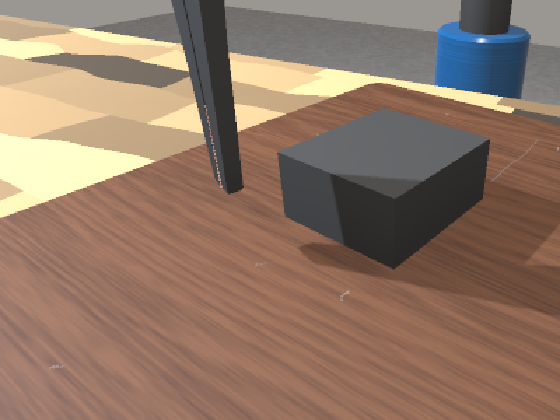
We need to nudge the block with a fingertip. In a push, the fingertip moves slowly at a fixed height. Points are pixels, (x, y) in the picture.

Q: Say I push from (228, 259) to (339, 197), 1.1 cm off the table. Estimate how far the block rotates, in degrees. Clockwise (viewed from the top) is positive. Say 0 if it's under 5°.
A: 12

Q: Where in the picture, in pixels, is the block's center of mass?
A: (388, 177)

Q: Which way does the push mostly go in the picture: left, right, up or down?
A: right
